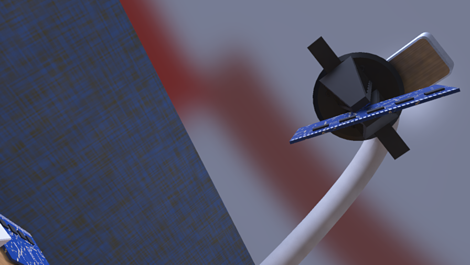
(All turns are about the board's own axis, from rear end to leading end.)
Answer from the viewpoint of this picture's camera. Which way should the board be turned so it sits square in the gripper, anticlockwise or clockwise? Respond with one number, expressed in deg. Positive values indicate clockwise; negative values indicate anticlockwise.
-19
